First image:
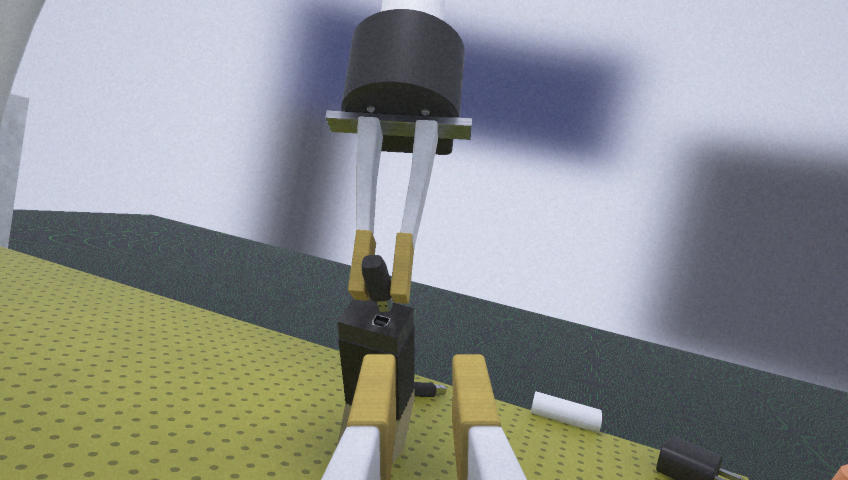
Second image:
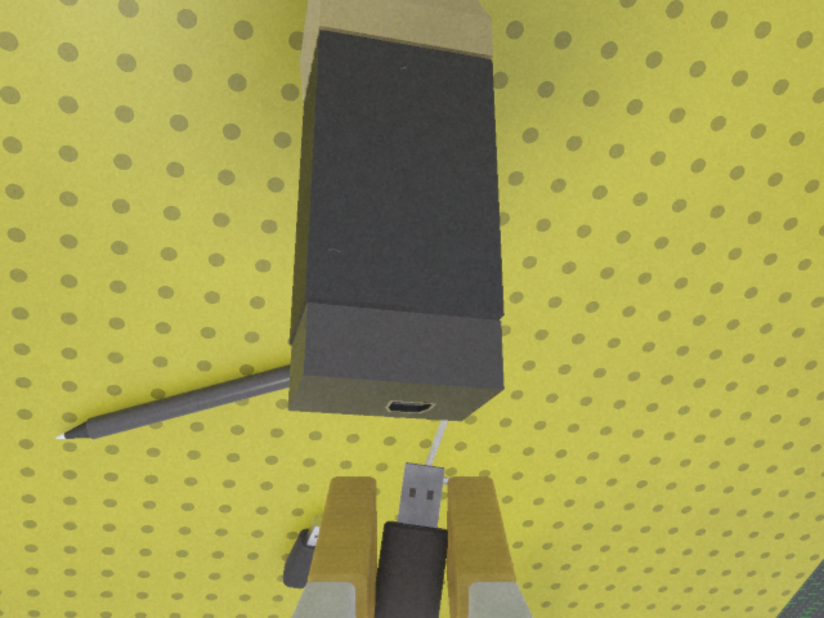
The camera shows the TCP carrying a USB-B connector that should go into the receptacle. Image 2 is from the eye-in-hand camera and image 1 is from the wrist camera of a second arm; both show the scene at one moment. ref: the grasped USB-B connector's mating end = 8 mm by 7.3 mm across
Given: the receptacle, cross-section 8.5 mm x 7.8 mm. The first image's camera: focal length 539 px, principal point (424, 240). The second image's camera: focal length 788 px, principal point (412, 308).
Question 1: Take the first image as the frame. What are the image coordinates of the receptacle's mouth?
(380, 321)
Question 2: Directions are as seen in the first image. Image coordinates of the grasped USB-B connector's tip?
(385, 307)
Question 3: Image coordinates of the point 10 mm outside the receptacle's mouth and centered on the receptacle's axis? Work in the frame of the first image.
(380, 309)
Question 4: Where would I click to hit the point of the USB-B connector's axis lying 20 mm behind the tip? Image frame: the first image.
(379, 285)
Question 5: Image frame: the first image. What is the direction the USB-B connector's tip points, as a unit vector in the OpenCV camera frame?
[0.14, 0.70, 0.70]
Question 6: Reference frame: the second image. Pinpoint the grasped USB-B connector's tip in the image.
(425, 465)
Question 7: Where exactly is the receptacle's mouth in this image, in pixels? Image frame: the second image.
(408, 407)
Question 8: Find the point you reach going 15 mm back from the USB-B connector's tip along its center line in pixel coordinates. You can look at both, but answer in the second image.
(415, 540)
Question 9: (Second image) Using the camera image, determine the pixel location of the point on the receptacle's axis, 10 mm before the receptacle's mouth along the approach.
(408, 454)
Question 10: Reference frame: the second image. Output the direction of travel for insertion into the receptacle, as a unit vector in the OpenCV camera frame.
[0.00, -0.93, 0.37]
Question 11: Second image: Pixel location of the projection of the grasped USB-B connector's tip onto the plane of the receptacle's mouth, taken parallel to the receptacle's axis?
(424, 407)
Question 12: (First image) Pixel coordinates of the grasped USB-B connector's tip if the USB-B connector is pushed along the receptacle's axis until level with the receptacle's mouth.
(386, 321)
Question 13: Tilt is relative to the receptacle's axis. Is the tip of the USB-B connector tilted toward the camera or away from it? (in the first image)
away
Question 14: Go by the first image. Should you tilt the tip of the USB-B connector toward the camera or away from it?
toward
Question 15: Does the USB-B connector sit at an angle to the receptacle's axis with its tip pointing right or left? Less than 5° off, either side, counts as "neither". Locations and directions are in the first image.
right
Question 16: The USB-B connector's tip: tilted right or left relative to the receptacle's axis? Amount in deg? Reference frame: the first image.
9° right
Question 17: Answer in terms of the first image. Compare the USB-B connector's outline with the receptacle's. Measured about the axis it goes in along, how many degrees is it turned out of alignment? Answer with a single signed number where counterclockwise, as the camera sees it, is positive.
+14 degrees
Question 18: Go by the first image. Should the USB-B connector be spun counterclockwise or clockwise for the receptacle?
Clockwise
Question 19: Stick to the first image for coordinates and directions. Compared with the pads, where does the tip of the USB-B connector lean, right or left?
right
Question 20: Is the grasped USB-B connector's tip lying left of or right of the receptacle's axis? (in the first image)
right
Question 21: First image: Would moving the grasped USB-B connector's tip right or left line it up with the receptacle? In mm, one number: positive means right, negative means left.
-3
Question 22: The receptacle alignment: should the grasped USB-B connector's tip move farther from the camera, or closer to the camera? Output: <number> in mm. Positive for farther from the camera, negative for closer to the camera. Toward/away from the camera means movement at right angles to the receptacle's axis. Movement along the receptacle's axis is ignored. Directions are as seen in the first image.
1
